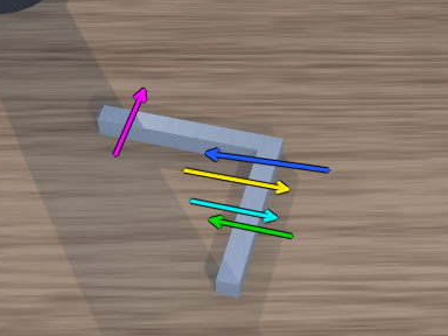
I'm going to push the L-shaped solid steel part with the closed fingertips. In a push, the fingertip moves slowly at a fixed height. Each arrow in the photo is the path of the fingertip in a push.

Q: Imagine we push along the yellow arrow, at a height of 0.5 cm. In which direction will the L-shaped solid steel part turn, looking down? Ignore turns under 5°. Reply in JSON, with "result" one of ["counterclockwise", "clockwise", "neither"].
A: {"result": "neither"}
